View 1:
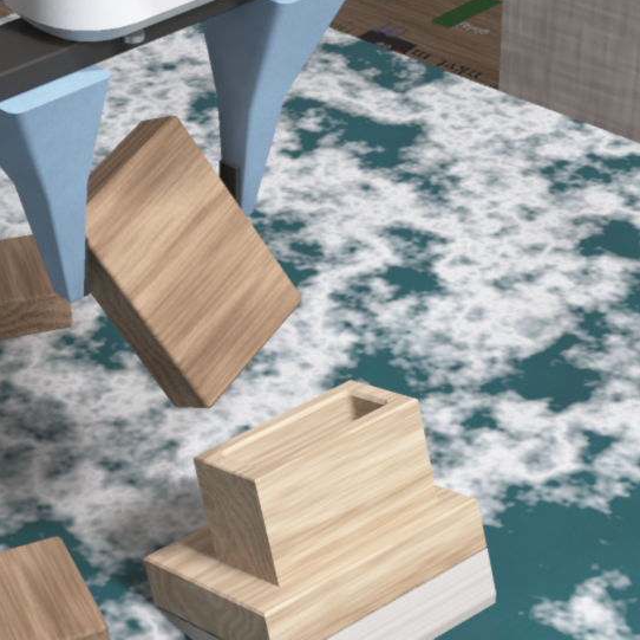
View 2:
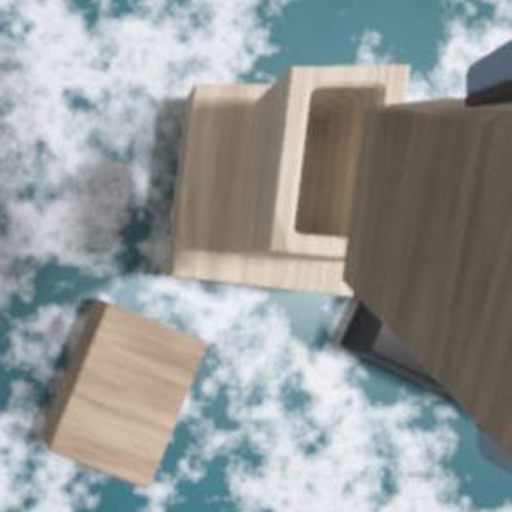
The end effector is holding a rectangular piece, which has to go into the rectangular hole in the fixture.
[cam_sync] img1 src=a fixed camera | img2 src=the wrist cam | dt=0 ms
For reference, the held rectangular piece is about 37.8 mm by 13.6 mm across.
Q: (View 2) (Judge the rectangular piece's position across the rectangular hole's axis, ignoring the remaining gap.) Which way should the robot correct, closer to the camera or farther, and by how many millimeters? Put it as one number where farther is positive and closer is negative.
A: +5 mm
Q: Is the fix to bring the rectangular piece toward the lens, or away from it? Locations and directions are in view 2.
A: Away from the lens, 5 mm.
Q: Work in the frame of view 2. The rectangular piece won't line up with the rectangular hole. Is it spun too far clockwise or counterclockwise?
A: It's spun 7° too far counterclockwise.
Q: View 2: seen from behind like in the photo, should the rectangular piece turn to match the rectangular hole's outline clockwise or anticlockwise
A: clockwise
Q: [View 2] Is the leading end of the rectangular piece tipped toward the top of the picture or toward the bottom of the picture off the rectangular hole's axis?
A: Up
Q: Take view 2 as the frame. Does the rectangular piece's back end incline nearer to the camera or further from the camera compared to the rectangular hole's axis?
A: Nearer
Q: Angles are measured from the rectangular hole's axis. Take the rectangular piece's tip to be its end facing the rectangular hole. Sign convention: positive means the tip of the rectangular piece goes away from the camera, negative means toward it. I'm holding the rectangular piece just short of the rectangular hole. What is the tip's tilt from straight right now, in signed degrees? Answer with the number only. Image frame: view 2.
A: 14
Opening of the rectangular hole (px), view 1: [305, 427]
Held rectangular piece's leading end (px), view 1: [240, 354]
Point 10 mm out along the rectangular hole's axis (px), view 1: [296, 389]
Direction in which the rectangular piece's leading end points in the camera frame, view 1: [0.55, 0.75, 0.37]
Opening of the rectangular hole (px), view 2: [337, 161]
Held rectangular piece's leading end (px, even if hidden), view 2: [393, 197]
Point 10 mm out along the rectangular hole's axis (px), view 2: [360, 151]
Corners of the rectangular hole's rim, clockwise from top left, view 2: [312, 85], [382, 85], [363, 238], [294, 233]
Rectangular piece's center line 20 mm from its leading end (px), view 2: [448, 222]
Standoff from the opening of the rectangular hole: 0.024 m
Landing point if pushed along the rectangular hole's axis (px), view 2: [331, 211]
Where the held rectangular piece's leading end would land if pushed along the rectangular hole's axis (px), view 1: [262, 448]
